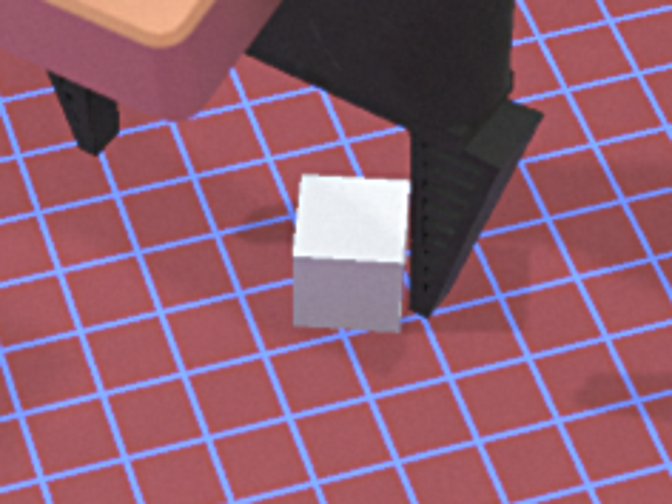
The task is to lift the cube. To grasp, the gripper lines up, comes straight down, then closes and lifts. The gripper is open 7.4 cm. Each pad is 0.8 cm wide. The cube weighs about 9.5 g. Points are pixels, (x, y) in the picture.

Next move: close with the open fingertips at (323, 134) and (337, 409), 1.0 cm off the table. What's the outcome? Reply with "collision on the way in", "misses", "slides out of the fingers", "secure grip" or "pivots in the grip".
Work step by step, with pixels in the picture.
Way in: clear.
The fingers overlap it by 1.2 cm from their tips.
Width at the pads: 2.1 cm
Once gripped, the pads press on it head-on.
Weight: about 9.5 g
Center of mass: (350, 253), 0.4 cm horizontally from the middle of where it's gripped
The pads can hold that.
Answer: secure grip
